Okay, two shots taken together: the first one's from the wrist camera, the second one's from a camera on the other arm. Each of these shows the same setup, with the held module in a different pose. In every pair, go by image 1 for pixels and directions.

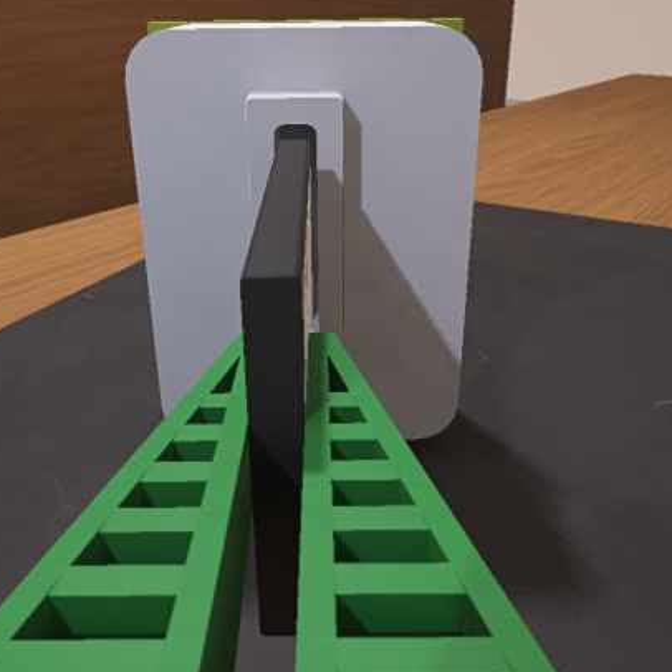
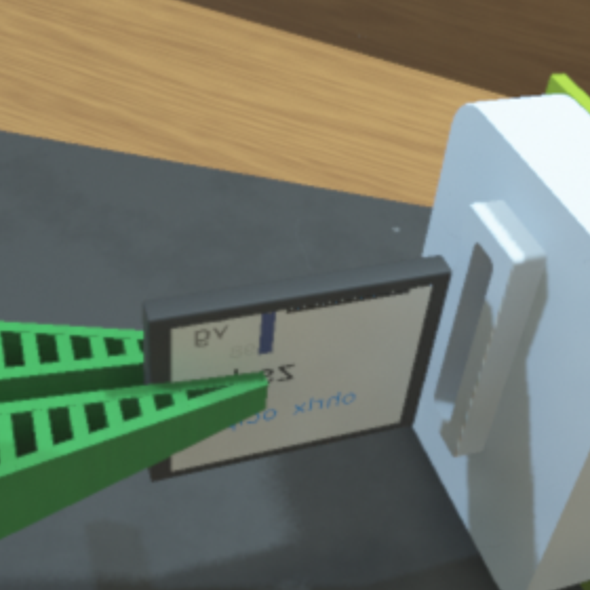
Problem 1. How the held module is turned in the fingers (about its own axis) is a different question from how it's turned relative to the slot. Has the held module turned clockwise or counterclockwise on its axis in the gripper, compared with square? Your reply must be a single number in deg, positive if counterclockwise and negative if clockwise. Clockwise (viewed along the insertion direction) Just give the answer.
0.0

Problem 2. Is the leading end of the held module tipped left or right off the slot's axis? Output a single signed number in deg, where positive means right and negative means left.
0.0

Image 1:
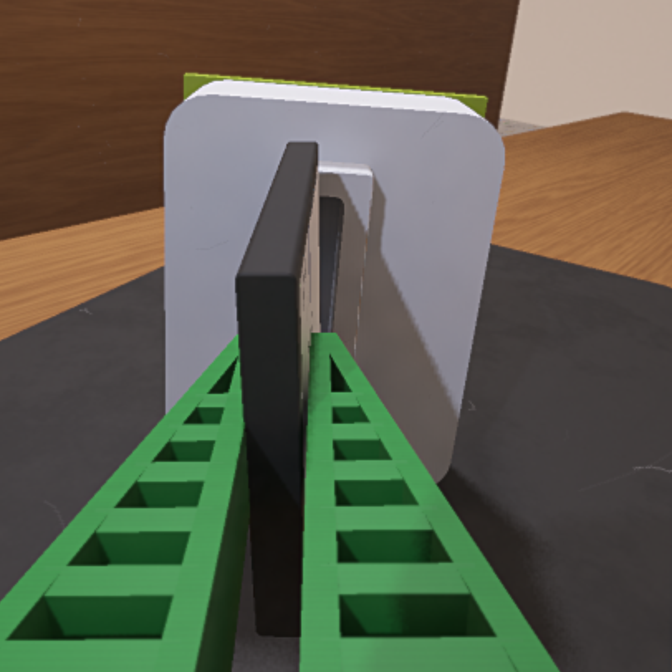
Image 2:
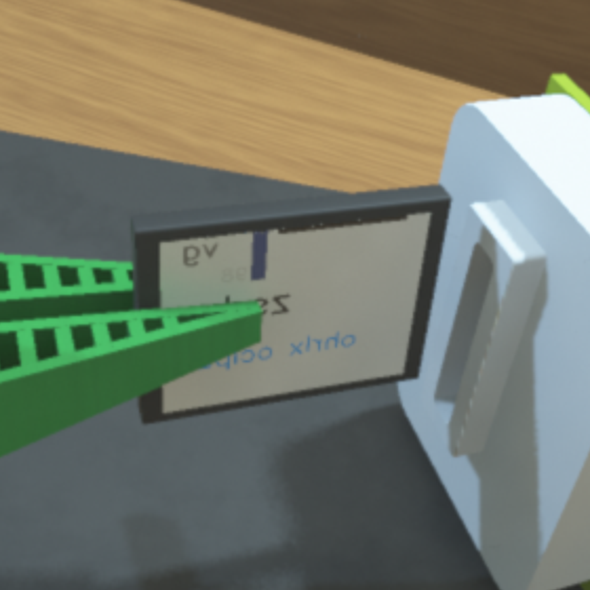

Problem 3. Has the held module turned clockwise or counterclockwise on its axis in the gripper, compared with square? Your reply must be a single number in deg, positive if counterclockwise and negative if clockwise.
0.0

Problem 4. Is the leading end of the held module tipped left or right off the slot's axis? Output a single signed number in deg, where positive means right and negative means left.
2.0

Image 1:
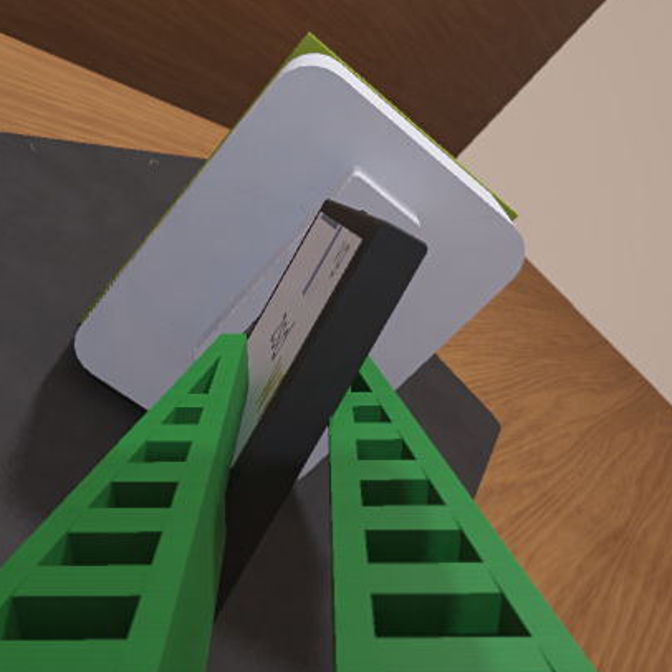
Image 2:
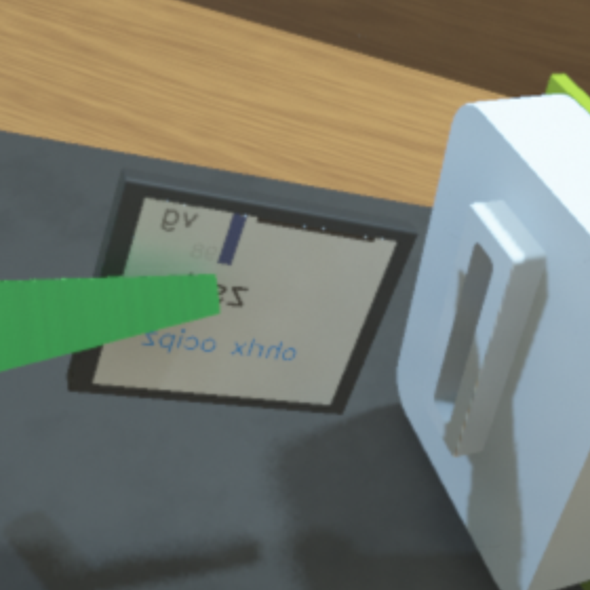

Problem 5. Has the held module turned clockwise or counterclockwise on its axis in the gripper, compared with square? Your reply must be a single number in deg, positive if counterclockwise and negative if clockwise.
-30.2

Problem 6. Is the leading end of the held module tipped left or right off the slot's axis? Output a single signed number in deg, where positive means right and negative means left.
-3.7

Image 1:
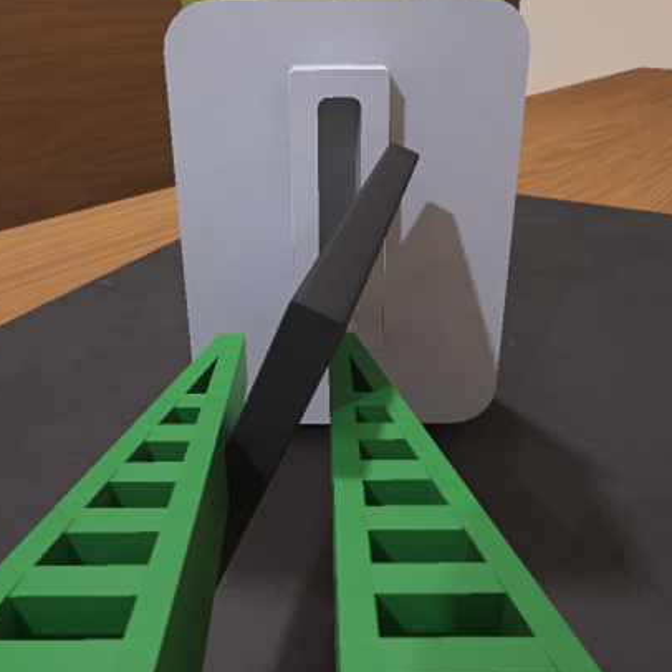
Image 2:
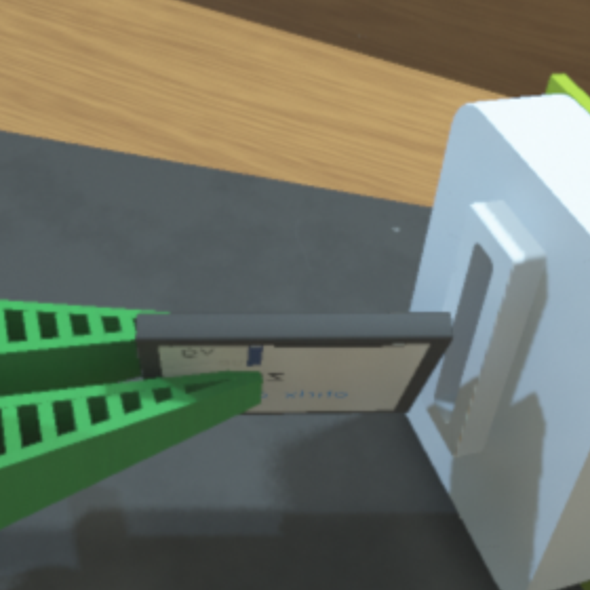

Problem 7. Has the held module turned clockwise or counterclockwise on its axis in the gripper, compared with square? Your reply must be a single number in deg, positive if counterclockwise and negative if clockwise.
-22.5

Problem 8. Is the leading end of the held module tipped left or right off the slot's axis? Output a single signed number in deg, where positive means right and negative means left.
14.8

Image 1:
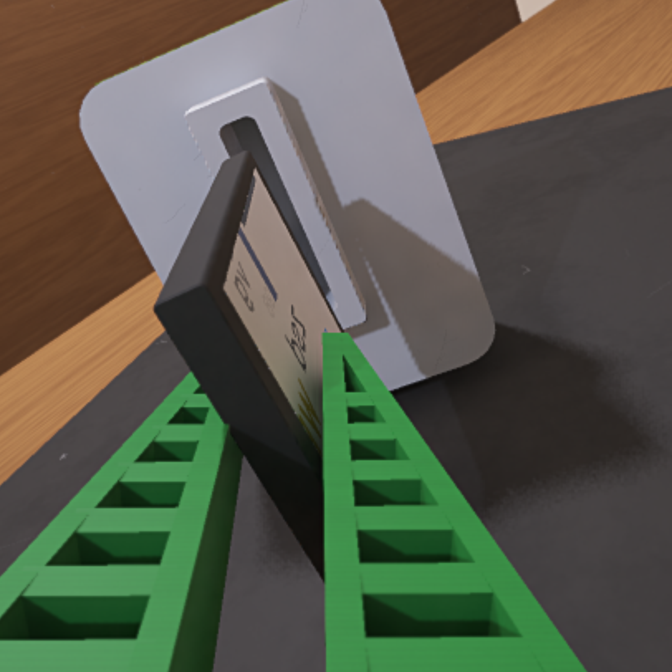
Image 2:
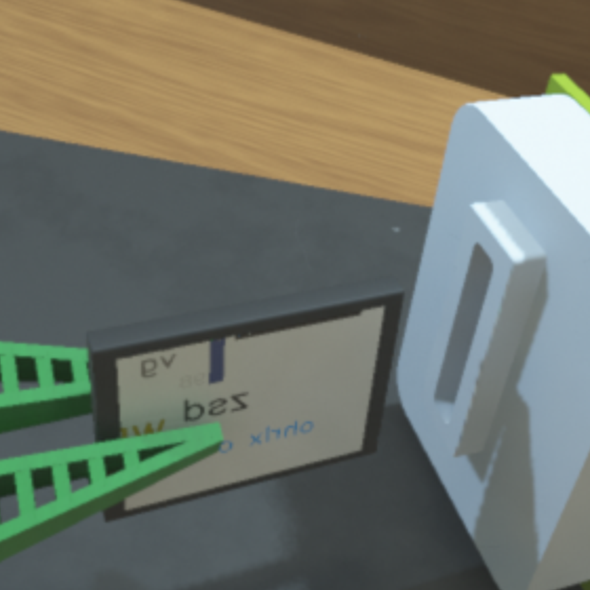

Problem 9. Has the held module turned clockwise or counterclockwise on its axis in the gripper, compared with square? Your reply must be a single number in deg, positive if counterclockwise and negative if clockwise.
24.8

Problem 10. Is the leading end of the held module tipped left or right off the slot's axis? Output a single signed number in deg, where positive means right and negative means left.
-1.7

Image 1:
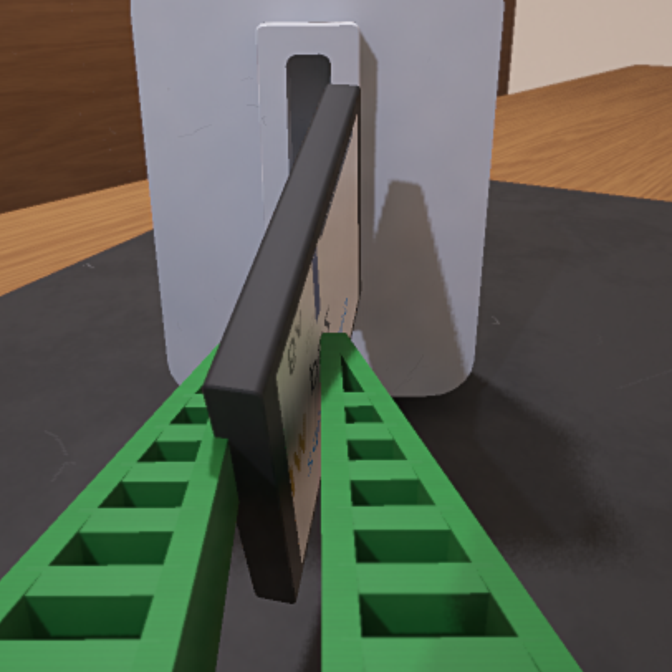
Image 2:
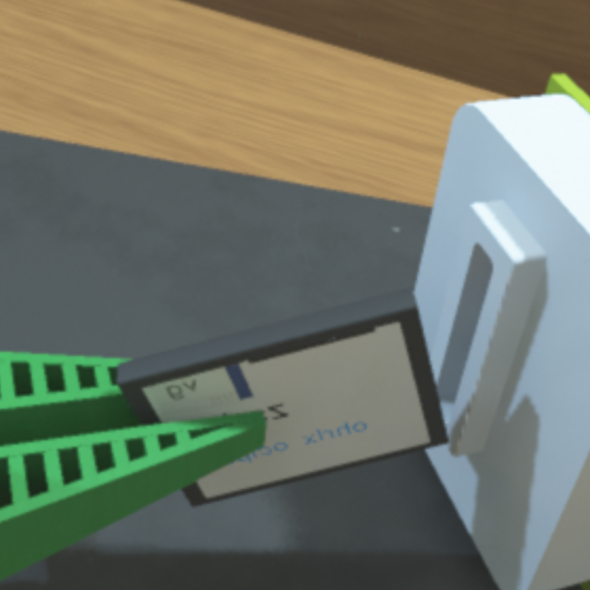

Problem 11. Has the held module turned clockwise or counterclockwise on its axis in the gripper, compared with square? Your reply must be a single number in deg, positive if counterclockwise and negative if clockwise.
2.0

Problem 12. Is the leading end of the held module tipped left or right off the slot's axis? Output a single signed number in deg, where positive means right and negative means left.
12.3
